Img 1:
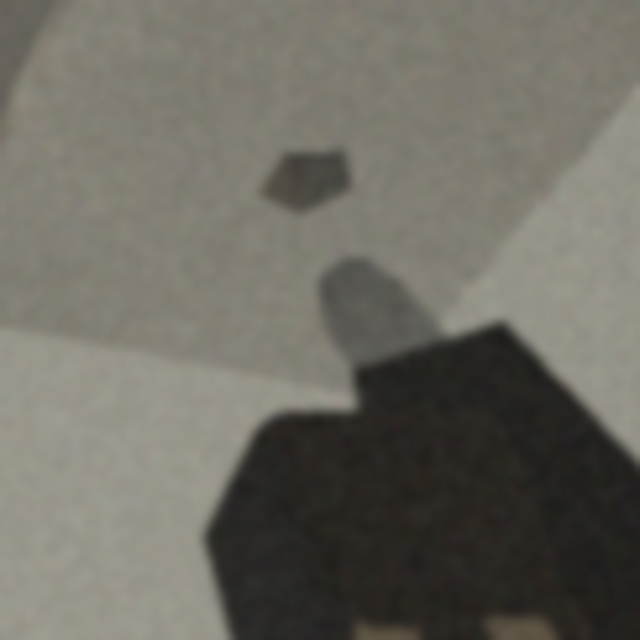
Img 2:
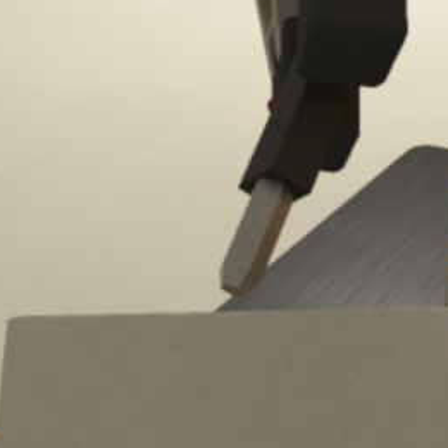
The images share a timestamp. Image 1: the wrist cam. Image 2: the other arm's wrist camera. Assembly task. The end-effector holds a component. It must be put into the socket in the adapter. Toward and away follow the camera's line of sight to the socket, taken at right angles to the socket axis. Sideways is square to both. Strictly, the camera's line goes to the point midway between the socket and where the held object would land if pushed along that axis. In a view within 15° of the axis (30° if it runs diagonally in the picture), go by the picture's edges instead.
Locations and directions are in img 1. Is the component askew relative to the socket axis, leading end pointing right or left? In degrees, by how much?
16.0 degrees left

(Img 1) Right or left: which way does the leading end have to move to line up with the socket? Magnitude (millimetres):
1 mm left

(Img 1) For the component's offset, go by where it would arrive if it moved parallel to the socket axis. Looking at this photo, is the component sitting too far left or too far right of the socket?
It's sitting too far right.

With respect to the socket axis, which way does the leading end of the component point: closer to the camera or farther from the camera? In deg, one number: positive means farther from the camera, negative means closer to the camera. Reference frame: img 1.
+16.4

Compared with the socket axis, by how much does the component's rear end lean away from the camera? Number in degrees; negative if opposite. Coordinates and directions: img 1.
-16.4

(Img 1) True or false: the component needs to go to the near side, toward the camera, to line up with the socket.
False

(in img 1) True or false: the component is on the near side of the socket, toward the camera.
True
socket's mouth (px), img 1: (307, 180)
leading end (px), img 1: (342, 279)
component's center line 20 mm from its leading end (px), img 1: (492, 459)
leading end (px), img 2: (231, 290)
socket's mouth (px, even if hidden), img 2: (220, 374)
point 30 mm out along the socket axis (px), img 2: (217, 135)
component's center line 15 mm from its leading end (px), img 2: (280, 173)
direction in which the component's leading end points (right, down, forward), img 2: [-0.36, 0.85, -0.37]
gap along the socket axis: 9 mm
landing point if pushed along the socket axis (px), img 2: (233, 371)
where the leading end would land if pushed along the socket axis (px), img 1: (327, 166)

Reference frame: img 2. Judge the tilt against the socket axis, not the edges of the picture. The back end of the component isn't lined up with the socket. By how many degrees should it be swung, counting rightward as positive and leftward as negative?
-22.0°

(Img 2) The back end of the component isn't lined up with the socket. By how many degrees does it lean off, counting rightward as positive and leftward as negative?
+22.0°
